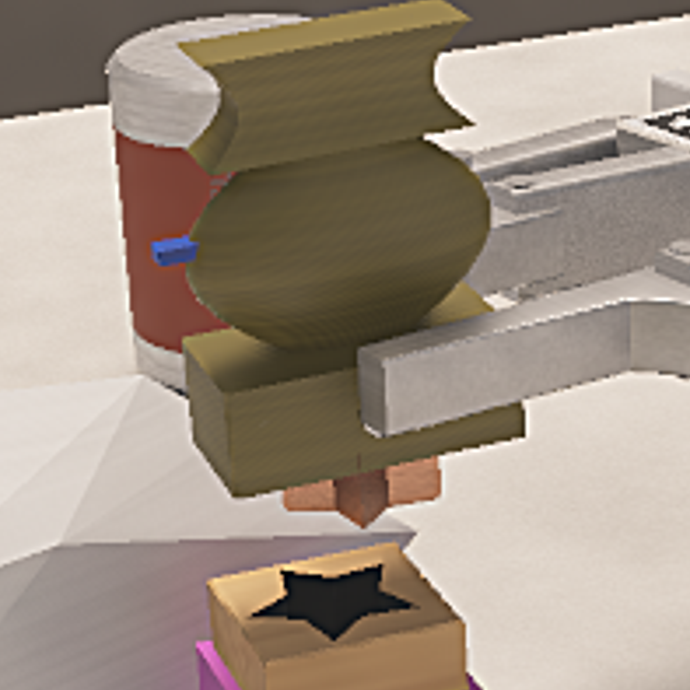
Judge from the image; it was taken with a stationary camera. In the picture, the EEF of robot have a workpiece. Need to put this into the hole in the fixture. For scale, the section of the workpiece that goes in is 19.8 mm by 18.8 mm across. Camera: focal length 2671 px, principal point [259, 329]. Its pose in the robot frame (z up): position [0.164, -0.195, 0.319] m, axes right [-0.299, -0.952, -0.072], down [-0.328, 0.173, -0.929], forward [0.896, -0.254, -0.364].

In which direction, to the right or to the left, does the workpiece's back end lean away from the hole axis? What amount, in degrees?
left, 1°
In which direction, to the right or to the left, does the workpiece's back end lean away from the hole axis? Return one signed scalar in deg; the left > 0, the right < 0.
1
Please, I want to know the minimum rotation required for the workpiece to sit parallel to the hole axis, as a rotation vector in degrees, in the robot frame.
[1, 1, 0]
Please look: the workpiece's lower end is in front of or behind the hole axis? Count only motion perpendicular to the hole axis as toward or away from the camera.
behind
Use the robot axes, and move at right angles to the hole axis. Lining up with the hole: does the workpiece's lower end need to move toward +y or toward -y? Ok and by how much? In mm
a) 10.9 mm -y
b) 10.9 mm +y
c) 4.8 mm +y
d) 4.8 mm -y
c
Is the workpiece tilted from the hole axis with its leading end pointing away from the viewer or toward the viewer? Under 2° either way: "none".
none
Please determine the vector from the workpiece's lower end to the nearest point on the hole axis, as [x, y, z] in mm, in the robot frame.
[-0.1, 4.8, 0.0]
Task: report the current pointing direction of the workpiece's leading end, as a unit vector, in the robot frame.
[0.01, -0.03, -1.00]
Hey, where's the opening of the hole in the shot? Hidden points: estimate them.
[332, 599]
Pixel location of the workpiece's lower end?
[362, 494]
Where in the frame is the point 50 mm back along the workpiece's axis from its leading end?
[329, 114]
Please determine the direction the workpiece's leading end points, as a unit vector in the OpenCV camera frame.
[0.09, 0.92, 0.38]
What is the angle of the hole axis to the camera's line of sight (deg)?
63°
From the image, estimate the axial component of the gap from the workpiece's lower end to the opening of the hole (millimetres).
13.6 mm
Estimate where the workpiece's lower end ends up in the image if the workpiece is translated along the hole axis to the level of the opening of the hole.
[368, 591]
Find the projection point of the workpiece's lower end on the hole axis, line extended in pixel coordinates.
[326, 502]
